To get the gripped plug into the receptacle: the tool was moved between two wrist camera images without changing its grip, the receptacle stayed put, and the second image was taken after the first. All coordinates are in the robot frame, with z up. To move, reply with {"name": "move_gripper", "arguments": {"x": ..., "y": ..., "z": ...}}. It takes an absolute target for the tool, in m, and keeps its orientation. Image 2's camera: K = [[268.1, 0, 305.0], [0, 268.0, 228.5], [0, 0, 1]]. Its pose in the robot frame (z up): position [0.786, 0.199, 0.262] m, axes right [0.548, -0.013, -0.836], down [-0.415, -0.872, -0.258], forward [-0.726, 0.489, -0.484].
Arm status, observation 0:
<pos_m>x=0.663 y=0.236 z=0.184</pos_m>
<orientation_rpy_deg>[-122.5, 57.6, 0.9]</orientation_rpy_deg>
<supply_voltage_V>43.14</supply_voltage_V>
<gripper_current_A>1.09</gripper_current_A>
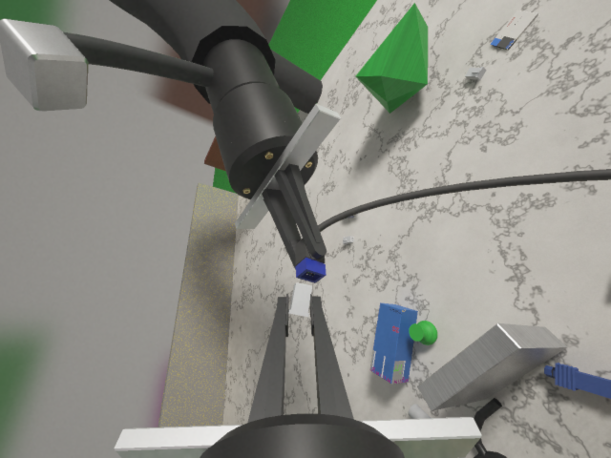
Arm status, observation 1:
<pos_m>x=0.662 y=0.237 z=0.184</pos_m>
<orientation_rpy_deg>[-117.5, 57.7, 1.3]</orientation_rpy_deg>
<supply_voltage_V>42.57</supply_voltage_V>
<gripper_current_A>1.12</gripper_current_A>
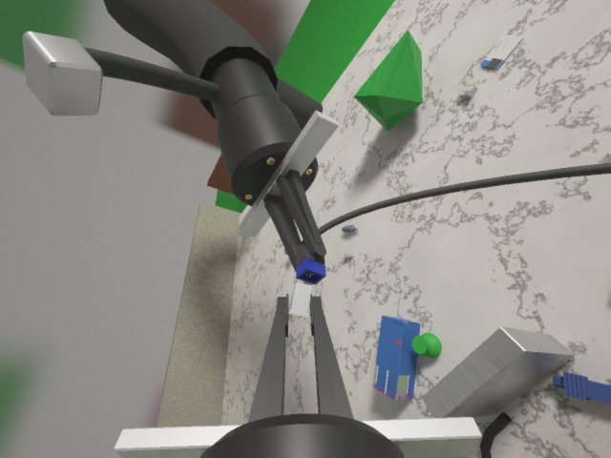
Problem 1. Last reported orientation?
[-117.5, 57.7, 1.3]
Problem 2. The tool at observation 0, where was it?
x=0.663 y=0.236 z=0.184
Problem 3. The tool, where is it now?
x=0.662 y=0.237 z=0.184
